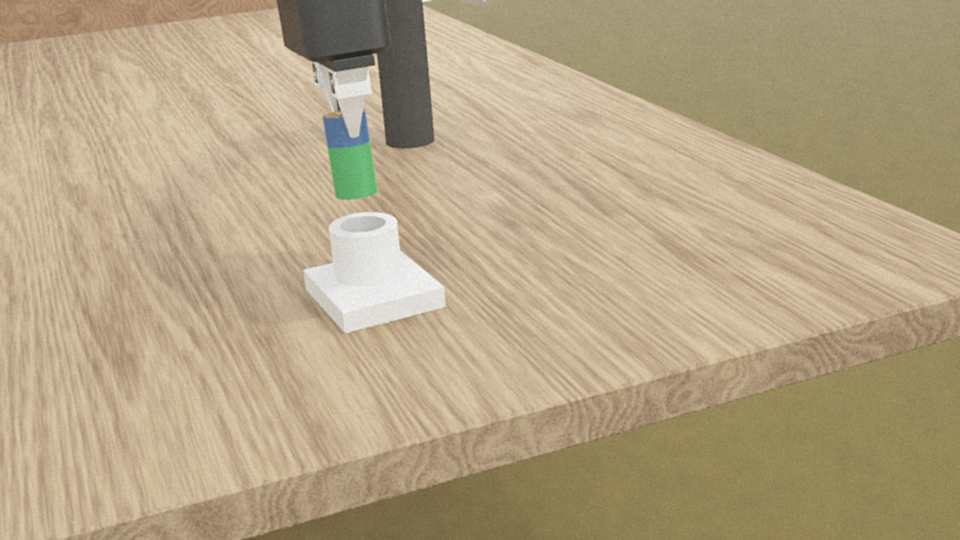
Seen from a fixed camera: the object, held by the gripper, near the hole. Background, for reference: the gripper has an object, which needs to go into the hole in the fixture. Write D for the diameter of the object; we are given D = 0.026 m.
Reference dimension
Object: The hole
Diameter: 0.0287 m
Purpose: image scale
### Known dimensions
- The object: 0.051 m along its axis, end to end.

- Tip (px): [356, 194]
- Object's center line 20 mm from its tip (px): [351, 162]
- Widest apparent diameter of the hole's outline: 47 px
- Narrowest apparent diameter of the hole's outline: 16 px

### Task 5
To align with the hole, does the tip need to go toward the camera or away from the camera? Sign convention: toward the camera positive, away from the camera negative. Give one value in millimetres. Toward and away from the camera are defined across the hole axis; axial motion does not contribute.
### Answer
-1
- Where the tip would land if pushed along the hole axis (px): [360, 225]

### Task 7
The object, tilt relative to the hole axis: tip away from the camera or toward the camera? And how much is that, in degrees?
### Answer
6 degrees toward

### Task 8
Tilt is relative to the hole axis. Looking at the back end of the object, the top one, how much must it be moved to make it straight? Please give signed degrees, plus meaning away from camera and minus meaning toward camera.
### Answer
-6°

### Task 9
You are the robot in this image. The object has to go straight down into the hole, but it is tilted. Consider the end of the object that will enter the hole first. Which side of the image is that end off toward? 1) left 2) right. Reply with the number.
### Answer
2

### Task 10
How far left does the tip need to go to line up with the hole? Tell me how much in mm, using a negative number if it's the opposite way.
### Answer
-2

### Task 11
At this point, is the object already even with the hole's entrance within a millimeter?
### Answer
No
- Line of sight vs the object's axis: 77 degrees
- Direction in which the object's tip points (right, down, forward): [0.12, 0.94, 0.31]
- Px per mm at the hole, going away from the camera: 0.6
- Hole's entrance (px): [362, 224]
